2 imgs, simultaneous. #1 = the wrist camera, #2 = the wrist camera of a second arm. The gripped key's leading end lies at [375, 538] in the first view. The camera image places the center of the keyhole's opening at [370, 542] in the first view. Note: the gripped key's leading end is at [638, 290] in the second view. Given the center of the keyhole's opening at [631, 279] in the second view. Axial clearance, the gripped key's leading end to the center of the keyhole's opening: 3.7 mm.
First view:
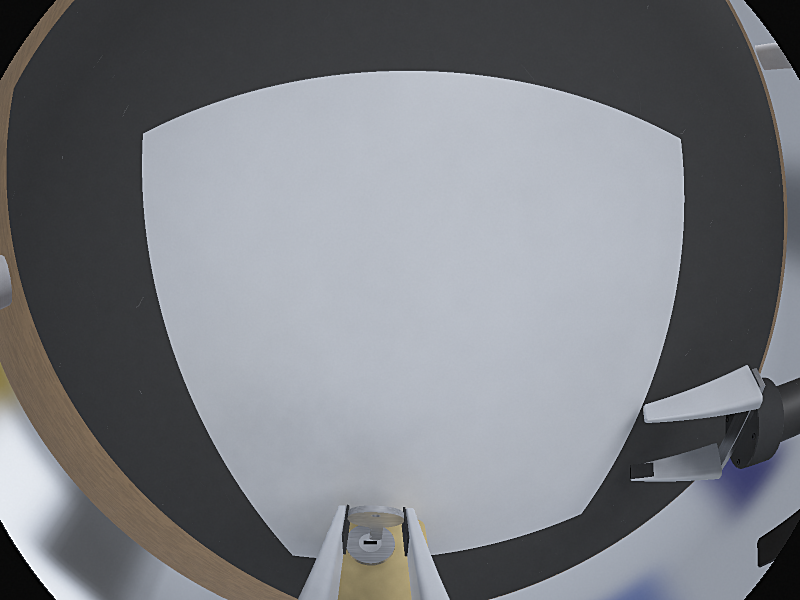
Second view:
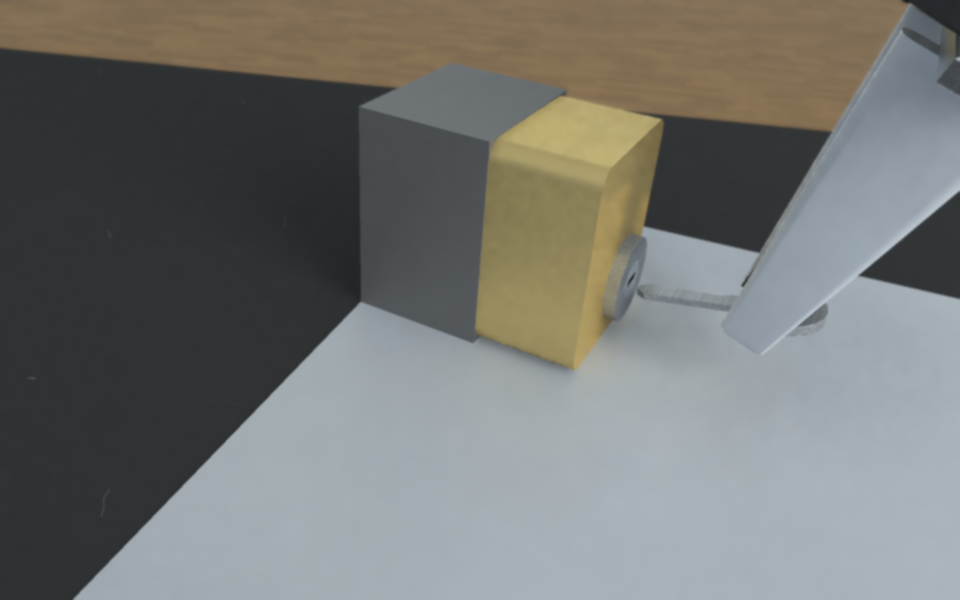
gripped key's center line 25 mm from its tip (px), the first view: [375, 528]
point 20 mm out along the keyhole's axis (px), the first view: [370, 529]
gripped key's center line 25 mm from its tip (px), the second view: [715, 301]
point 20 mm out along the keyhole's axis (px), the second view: [689, 297]
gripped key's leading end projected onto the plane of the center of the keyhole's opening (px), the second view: [627, 286]
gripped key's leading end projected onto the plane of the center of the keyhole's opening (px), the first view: [375, 540]
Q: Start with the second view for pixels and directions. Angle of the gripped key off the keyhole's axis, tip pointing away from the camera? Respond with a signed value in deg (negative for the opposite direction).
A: 5
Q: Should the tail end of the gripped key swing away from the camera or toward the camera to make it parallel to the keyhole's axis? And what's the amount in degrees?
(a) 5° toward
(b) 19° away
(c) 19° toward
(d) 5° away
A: d
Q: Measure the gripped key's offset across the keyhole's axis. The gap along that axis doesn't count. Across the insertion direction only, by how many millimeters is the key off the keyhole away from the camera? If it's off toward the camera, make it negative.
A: -2 mm
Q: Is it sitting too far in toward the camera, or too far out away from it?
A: Too far in toward the camera
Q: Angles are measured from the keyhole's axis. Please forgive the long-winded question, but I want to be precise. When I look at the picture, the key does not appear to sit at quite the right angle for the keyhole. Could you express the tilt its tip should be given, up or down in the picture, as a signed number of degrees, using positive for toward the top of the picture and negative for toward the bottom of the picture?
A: +9°
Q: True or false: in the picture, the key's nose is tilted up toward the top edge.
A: False
